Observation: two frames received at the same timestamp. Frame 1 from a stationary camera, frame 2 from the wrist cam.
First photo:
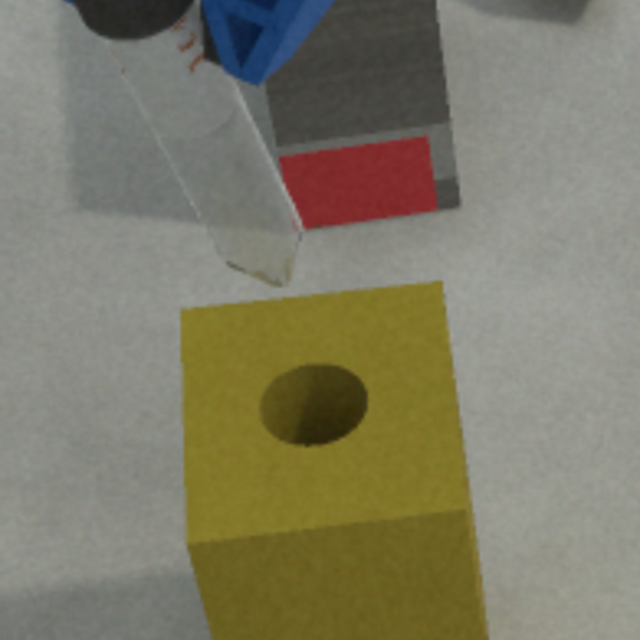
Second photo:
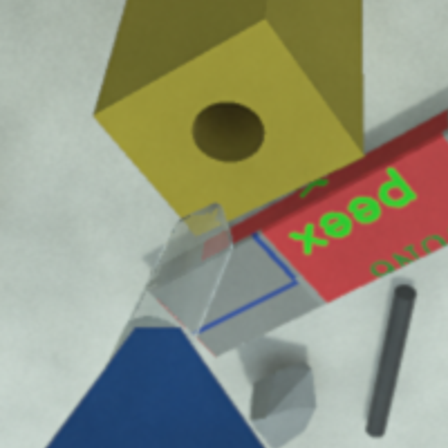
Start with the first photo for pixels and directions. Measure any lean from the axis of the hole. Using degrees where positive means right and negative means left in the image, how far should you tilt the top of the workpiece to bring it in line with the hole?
9°

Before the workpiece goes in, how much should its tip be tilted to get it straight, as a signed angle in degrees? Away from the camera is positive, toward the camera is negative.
-5°

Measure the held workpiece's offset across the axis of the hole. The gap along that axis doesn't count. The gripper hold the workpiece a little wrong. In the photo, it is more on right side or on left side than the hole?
Left side
